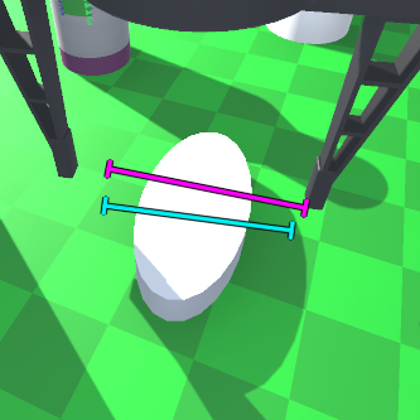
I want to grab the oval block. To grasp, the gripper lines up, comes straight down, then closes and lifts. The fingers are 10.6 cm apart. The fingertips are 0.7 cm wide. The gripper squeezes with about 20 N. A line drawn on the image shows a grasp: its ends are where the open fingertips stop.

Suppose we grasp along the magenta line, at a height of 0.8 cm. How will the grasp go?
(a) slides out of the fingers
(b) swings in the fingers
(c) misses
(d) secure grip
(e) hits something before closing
d
